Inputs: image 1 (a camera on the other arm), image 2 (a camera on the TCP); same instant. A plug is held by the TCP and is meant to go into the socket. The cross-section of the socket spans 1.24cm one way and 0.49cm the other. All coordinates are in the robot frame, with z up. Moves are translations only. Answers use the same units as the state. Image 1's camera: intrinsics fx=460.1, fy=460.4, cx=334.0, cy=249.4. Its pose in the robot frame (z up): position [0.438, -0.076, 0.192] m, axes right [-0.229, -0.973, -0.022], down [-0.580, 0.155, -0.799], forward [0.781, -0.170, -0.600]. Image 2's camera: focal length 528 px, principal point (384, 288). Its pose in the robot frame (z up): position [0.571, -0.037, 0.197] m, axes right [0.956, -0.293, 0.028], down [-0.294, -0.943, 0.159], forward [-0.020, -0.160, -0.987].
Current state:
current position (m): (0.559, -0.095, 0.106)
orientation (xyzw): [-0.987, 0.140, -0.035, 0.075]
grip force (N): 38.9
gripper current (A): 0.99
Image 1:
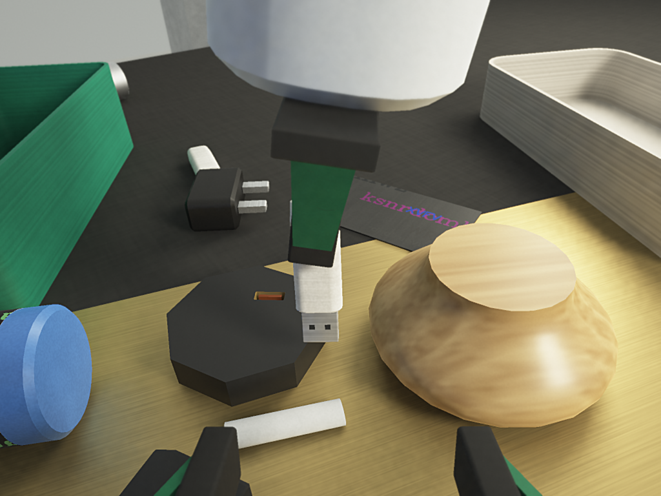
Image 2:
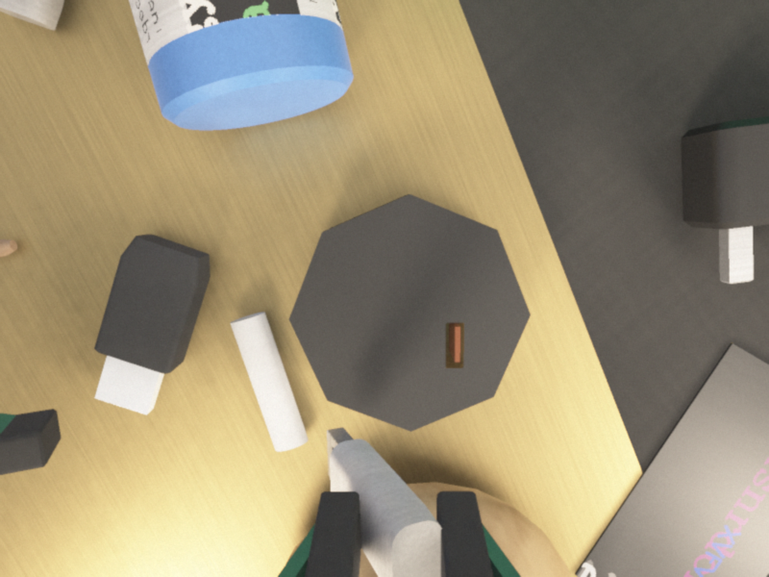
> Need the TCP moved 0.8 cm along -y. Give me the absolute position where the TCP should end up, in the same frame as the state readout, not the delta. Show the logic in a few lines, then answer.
Now at (0.559, -0.095, 0.106)
Move by (0.000, -0.008, 0.000)
x: 0.559 + 0.000 = 0.559
y: -0.095 - 0.008 = -0.103
z: 0.106 + 0.000 = 0.106
Answer: (0.559, -0.103, 0.106)

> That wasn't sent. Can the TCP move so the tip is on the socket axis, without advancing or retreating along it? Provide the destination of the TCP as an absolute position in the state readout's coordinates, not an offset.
(0.596, -0.081, 0.106)
